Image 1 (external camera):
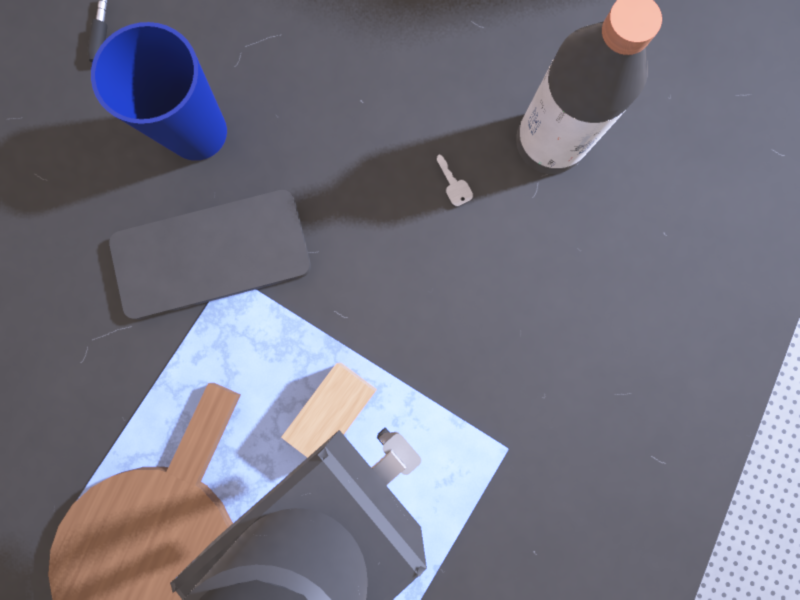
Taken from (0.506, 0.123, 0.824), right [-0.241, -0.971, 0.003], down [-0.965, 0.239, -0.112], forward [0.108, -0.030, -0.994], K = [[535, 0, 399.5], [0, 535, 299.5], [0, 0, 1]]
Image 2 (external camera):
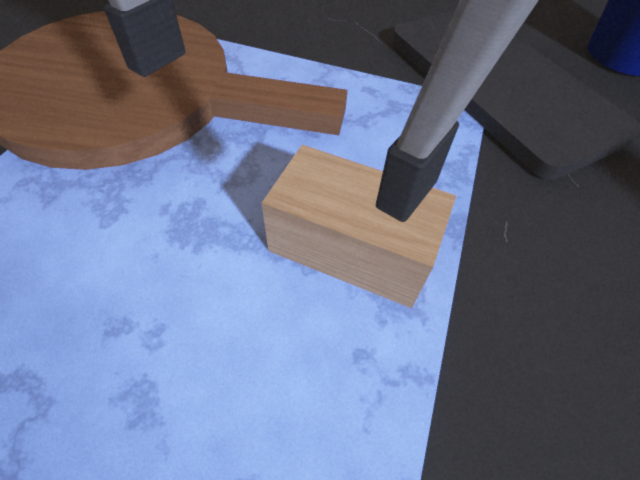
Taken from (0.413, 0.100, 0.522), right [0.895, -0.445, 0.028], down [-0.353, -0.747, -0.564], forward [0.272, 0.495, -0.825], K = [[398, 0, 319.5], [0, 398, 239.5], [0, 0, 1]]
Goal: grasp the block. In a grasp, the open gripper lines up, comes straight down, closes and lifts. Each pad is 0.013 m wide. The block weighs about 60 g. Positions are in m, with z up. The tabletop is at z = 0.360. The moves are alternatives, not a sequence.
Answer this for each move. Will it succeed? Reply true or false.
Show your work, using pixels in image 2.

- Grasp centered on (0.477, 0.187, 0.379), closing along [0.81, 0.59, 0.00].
Open fingertips: (314, 288) and (383, 172)
Their height above the table: 0.019 m
Way in: clear.
The fingers overlap it by 0.017 m from their tips.
Width at the pads: 0.038 m
Once gripped, the pads press on it head-on.
Weight: about 60 g
Center of mass: (356, 225), 0.002 m horizontally from the middle of where it's gripped
The pads can hold that.
Answer: true

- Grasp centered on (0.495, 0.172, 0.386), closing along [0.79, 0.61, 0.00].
Open fingertips: (378, 294) and (433, 171)
Their height above the table: 0.026 m
Way in: clear.
The fingers overlap it by 0.011 m from their tips.
Width at the pads: 0.039 m
Once gripped, the pads press on it head-on.
Weight: about 60 g
Center of mass: (356, 225), 0.022 m horizontally from the middle of where it's gripped
The pads can hold that.
Answer: true
